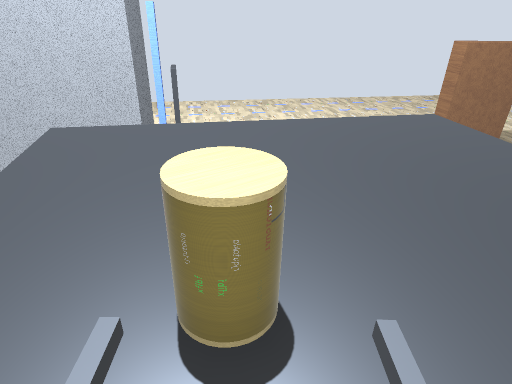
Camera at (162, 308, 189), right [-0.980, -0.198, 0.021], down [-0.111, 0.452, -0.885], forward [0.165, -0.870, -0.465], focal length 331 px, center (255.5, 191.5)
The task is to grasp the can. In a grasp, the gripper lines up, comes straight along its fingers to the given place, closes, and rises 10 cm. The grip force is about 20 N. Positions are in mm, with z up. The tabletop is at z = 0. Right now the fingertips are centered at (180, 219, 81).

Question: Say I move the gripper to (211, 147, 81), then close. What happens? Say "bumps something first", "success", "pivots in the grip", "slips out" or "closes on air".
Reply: success
